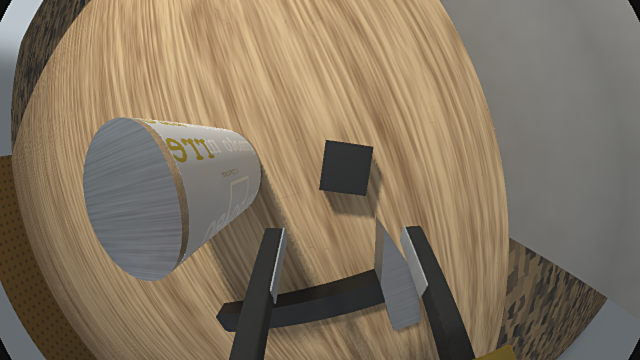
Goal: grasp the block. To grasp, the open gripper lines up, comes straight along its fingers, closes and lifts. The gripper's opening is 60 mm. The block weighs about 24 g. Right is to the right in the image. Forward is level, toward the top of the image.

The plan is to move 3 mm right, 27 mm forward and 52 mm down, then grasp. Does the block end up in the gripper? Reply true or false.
true
